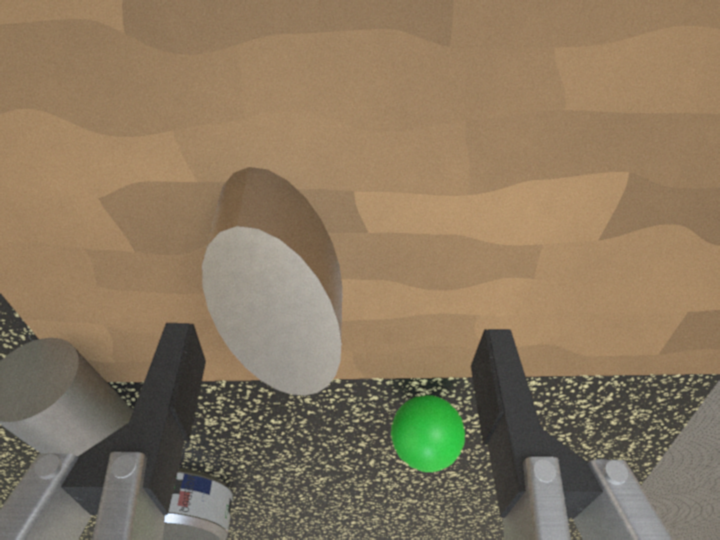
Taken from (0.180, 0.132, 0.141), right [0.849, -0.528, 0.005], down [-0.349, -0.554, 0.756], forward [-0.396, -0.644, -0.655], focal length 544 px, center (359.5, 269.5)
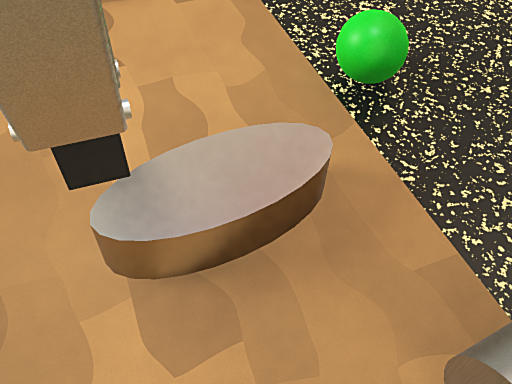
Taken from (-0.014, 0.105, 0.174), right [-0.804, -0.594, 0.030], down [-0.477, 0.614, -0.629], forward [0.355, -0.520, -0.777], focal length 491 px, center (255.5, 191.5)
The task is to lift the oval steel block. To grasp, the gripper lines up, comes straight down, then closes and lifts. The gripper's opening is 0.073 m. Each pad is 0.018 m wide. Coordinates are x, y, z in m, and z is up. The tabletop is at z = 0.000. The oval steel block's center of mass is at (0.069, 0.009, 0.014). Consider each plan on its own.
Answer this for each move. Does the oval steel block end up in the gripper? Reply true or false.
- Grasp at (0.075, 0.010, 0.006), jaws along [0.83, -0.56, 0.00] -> true
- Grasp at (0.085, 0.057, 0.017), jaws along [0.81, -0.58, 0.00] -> false
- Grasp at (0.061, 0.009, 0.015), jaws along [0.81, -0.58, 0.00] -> true
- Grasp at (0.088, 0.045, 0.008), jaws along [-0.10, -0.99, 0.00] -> false
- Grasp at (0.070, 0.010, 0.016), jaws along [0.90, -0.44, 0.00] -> true
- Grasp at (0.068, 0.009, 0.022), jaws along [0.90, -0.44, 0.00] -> true
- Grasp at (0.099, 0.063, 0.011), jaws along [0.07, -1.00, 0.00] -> false
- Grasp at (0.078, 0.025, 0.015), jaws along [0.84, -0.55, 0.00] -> true
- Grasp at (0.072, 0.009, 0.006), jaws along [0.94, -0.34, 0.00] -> true
